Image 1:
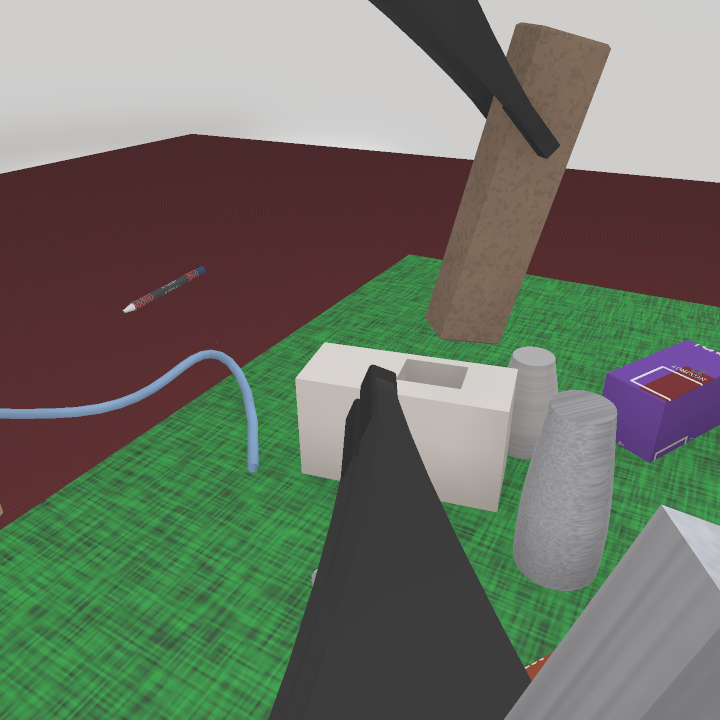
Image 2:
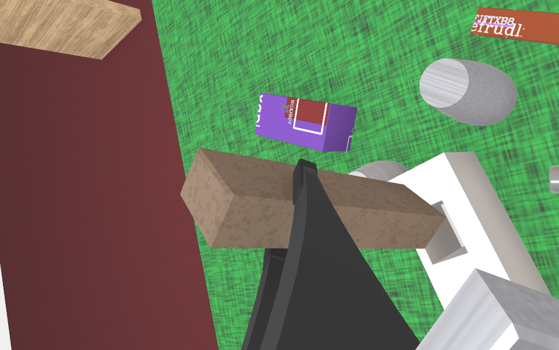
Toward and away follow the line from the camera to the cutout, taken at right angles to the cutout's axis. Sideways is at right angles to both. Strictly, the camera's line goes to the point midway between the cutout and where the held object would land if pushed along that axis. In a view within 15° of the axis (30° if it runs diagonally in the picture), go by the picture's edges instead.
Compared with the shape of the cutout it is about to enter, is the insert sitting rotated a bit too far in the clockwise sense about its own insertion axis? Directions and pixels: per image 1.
No
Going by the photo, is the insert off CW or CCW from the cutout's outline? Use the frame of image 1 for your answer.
It's off 32° CCW.
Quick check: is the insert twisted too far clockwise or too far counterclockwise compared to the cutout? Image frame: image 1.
counterclockwise
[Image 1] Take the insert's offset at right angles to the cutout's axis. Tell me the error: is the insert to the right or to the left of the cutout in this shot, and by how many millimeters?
To the right, 12.6 millimeters
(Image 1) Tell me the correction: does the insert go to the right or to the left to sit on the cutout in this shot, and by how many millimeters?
To the left, 12.6 millimeters
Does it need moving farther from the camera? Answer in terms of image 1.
Yes.
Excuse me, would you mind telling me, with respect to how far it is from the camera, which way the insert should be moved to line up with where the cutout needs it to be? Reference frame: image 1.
Farther from the camera
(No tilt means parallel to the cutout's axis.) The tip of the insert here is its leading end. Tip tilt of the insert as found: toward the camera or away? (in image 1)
As found, the tip is tilted 2° toward the camera.
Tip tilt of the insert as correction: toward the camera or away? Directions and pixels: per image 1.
As correction, the tip should be tilted 2° away from the camera.
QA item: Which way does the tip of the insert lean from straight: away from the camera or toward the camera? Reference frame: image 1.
The tip leans 2° toward the camera.
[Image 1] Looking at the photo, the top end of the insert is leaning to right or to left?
right
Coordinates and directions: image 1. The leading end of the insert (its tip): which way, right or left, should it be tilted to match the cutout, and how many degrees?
Right, 14°
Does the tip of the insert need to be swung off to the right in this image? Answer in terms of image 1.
Yes.
